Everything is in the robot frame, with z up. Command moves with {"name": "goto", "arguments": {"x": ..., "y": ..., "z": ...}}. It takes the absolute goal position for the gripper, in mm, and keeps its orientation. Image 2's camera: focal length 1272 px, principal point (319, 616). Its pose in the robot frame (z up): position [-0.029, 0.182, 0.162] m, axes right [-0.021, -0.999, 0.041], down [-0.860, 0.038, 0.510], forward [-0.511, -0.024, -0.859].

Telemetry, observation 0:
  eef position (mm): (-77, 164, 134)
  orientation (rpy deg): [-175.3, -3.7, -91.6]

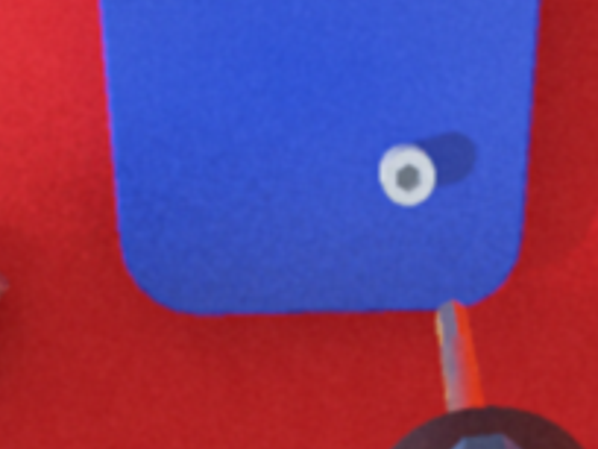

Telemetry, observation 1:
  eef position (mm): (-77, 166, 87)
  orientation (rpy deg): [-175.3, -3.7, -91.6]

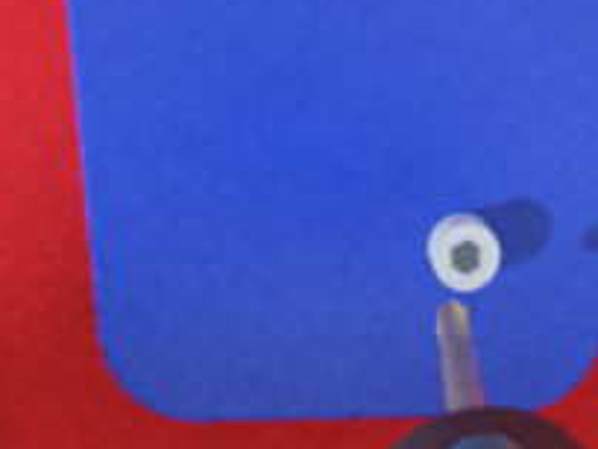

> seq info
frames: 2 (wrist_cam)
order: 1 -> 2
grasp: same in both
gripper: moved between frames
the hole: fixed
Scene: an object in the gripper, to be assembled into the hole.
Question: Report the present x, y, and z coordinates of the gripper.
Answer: (-77, 166, 87)
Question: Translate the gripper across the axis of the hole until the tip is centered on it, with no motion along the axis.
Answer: {"name": "goto", "arguments": {"x": -73, "y": 163, "z": 87}}
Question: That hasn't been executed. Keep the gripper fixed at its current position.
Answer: {"name": "goto", "arguments": {"x": -77, "y": 166, "z": 87}}
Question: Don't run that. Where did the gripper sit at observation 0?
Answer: (-77, 164, 134)
